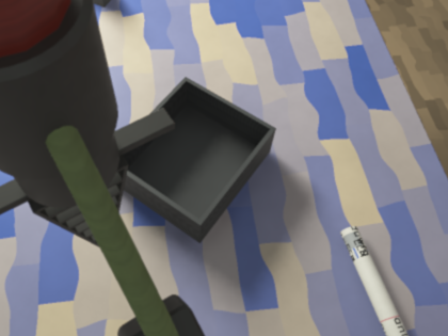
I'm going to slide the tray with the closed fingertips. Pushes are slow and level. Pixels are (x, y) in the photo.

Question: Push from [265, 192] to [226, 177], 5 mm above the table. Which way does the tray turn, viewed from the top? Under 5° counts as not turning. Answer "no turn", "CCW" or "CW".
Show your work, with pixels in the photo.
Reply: In the photo, it goes mostly left.
The center of mass is at [192, 158]. Projected to the push's height, it's at [192, 164].
The push's line passes through the center of mass.
Pushing left, through the center of mass, slides it with almost no turn.
Answer: no turn
